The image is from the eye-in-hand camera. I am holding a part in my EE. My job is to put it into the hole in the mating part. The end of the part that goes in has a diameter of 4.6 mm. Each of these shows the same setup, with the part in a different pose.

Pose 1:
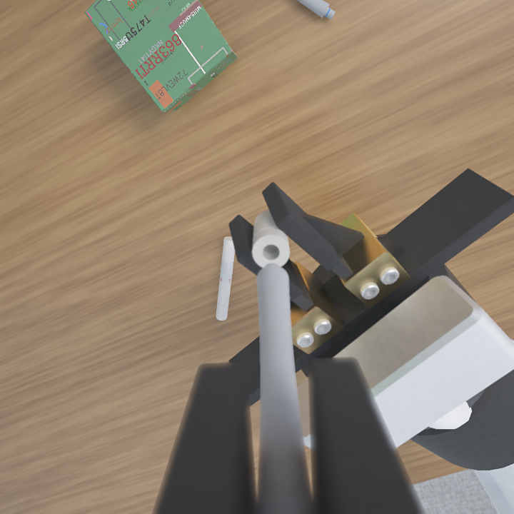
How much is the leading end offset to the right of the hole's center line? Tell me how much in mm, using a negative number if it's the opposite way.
0.0

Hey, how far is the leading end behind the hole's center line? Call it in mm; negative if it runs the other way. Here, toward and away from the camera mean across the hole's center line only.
0.0

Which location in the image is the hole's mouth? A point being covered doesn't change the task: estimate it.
[271, 252]

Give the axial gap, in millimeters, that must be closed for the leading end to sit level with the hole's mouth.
11.7 mm

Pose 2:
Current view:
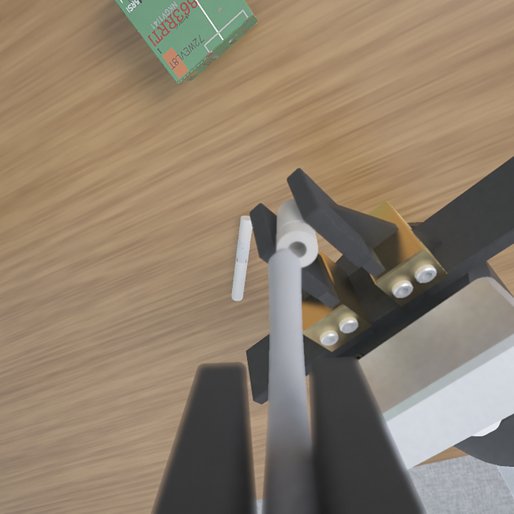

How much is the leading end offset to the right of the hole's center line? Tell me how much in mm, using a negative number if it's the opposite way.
-3.4

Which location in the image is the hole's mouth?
[297, 249]

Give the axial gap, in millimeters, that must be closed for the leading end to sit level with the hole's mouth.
2.7 mm

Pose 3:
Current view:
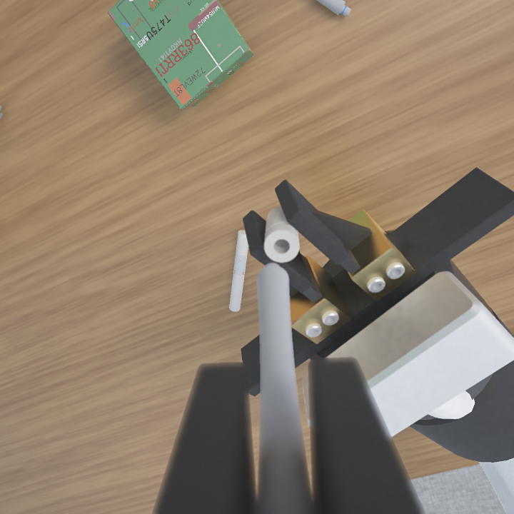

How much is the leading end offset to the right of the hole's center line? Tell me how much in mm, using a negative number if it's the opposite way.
-2.6

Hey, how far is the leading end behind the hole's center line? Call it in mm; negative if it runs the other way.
-1.4

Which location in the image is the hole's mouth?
[281, 246]

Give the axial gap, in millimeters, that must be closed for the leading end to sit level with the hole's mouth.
18.8 mm

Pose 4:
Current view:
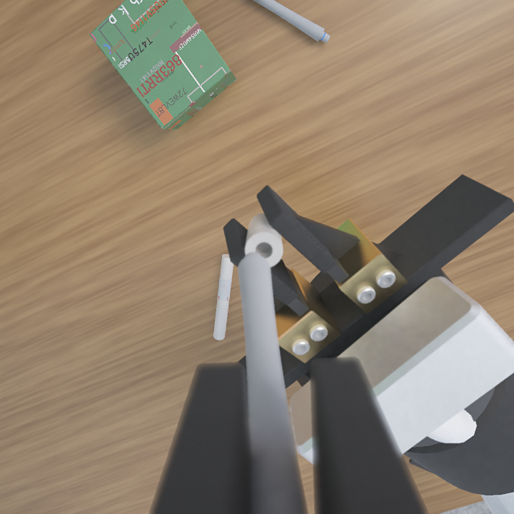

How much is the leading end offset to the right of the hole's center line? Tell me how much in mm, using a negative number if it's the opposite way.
-2.8

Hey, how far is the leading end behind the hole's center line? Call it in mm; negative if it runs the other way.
-1.1

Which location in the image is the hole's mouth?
[264, 250]

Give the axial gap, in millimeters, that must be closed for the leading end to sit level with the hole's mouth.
10.7 mm

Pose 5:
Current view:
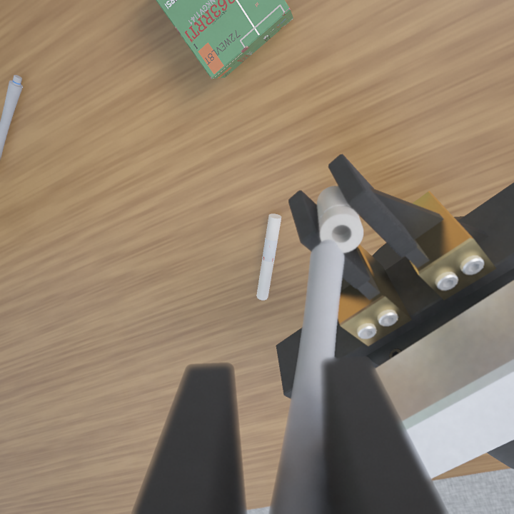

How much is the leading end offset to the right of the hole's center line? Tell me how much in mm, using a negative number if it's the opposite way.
-3.7

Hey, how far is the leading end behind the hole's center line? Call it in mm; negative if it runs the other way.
1.2

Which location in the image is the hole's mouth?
[341, 233]

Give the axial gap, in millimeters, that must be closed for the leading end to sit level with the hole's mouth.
3.7 mm

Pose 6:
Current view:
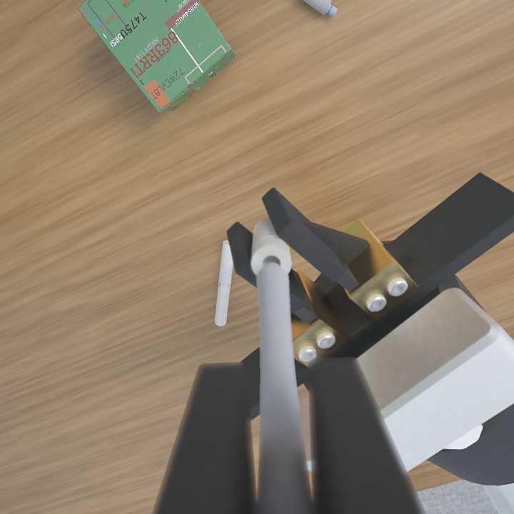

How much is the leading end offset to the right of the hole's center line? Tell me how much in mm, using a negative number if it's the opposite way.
0.0

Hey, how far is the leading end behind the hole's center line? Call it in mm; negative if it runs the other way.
0.0

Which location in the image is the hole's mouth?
[271, 263]

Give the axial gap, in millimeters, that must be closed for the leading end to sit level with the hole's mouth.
3.7 mm

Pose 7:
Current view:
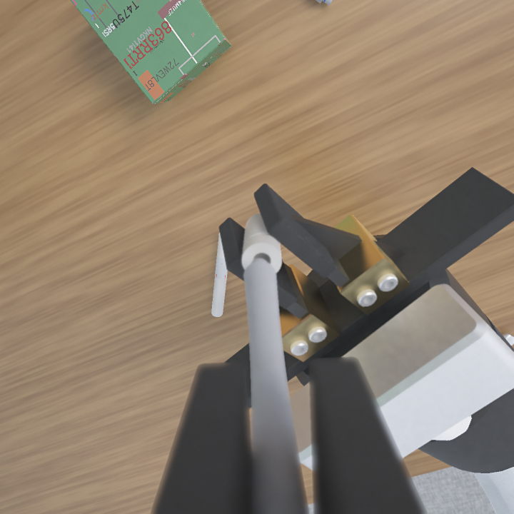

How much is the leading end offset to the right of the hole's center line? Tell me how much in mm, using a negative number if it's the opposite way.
-0.7

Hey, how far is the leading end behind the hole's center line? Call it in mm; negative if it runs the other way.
-0.9

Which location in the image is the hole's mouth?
[261, 261]

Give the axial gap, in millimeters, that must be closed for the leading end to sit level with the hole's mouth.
4.7 mm
